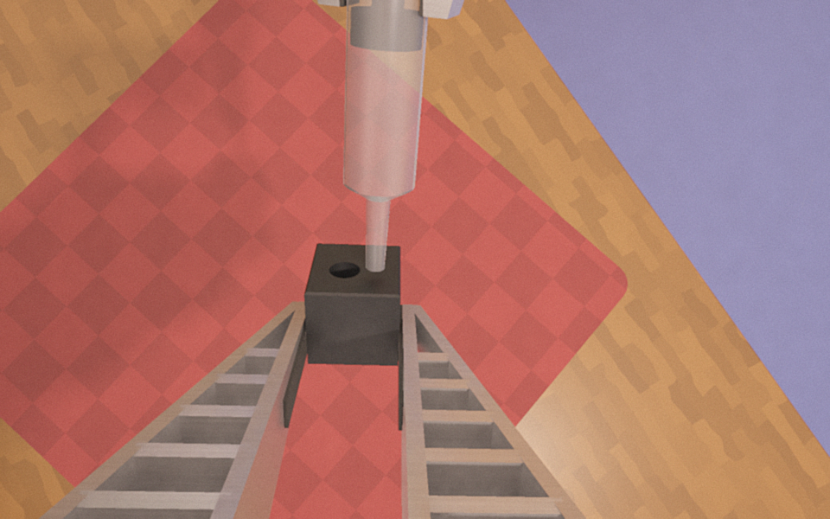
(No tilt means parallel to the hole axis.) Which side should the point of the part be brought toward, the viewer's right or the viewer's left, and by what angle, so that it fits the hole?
The viewer's right, 2°
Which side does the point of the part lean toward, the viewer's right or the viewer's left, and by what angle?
The viewer's left, 2°
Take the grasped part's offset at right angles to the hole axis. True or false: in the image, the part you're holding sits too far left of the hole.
False
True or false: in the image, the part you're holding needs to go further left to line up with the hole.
True
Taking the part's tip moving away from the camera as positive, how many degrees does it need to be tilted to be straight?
3°
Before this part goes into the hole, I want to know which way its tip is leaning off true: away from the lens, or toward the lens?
Toward the lens
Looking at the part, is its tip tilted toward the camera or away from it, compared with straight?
toward
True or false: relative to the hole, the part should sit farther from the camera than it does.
True
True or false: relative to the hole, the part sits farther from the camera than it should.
False
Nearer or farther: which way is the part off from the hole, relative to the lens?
Nearer
